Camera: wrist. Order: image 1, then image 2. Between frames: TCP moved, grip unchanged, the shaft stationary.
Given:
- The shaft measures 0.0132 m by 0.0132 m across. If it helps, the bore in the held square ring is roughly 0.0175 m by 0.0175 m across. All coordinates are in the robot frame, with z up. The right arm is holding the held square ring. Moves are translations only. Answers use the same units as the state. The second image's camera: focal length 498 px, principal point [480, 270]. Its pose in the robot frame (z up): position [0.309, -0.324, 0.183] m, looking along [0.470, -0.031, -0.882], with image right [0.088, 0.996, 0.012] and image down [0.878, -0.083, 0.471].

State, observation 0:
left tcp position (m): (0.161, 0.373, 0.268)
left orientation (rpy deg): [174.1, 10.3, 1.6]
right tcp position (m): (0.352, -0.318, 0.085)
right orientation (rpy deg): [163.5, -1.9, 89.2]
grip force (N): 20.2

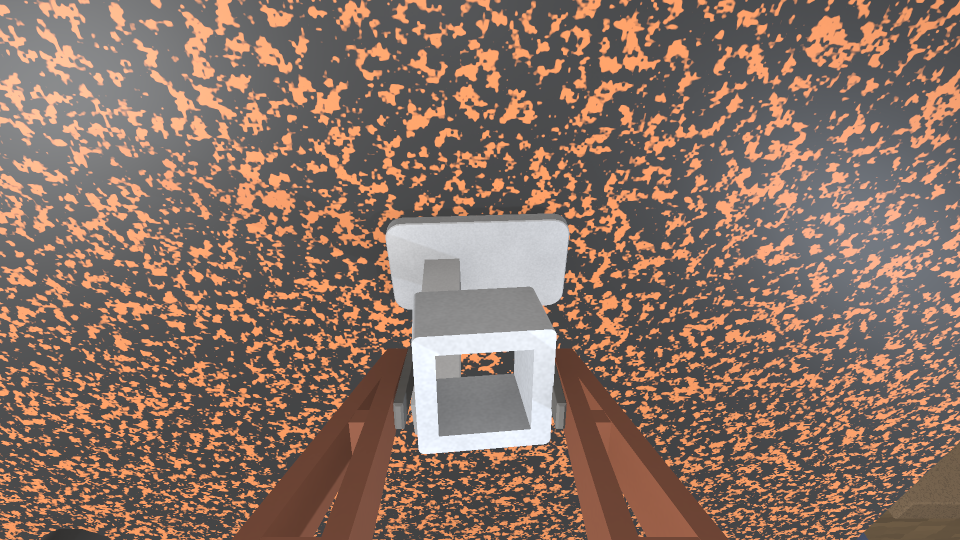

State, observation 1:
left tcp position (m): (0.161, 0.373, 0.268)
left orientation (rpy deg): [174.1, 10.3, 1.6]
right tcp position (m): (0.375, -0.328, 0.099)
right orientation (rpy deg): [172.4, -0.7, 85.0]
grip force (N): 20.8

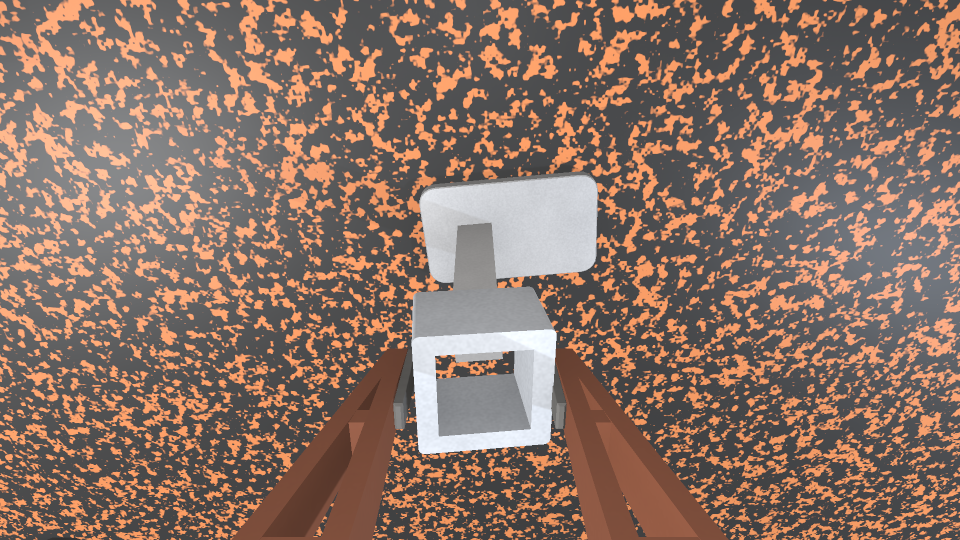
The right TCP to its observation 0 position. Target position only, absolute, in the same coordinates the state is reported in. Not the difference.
(0.352, -0.318, 0.085)
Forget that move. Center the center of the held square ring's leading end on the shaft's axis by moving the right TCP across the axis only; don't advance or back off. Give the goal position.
(0.392, -0.329, 0.099)
